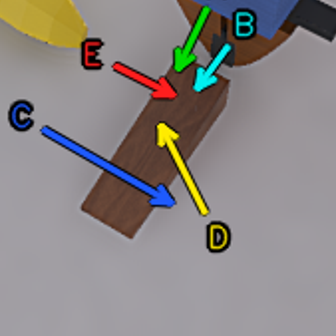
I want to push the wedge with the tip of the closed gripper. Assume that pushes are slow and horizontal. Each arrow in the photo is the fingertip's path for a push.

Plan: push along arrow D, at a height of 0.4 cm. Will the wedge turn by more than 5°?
Yes
